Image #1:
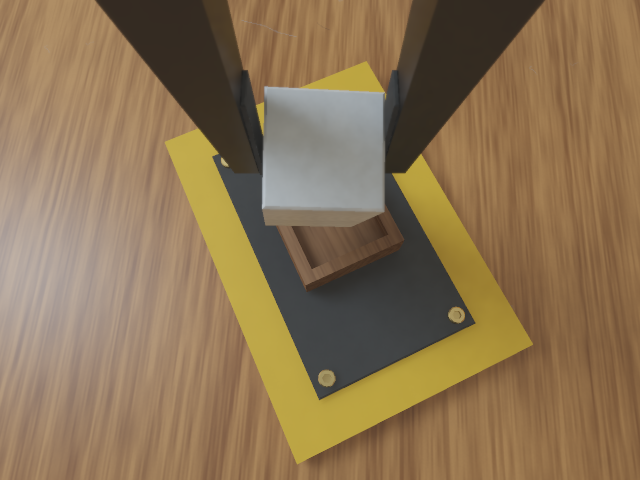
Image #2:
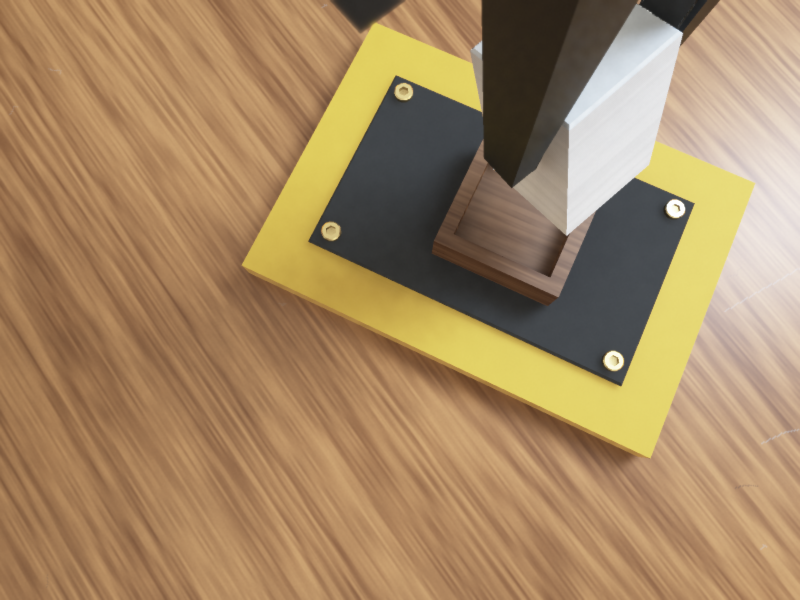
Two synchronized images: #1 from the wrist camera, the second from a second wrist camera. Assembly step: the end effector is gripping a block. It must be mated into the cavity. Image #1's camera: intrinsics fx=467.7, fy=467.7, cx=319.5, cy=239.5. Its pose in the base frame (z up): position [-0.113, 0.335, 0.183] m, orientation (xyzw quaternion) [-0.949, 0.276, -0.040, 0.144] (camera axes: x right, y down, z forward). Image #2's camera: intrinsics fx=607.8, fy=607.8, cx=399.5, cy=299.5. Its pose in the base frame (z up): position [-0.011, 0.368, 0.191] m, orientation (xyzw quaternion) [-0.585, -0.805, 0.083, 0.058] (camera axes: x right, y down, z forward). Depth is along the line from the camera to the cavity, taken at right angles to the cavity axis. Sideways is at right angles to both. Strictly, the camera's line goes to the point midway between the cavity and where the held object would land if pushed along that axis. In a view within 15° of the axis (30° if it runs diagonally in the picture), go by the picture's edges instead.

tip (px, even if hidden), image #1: (308, 183)
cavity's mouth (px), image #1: (332, 215)
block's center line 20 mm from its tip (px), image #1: (314, 171)
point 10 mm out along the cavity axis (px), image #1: (332, 205)
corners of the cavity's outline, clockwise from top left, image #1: (277, 196), (351, 165), (388, 234), (311, 269)
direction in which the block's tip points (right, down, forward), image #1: [-0.10, 0.05, 0.99]
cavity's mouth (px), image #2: (522, 210)
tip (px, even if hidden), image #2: (568, 168)
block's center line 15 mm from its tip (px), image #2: (569, 134)
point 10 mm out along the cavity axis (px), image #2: (529, 197)
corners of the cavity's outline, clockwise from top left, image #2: (495, 146), (590, 187), (550, 277), (453, 234)
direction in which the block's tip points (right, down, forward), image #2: [0.24, 0.32, 0.92]
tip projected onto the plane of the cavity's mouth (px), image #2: (547, 200)
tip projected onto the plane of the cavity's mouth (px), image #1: (310, 209)
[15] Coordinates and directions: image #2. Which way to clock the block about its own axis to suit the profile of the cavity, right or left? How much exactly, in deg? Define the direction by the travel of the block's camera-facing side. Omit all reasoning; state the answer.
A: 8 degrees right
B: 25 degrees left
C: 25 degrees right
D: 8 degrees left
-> C
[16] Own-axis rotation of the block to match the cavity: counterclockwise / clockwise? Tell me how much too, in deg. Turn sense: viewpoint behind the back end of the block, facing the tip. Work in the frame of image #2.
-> 25 degrees counterclockwise
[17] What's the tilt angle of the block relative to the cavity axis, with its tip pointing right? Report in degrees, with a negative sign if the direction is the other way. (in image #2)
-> +16
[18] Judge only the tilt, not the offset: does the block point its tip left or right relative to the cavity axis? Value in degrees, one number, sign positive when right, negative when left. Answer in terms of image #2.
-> +16
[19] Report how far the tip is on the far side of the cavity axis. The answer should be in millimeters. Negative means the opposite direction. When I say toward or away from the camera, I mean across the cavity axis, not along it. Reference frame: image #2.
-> +7
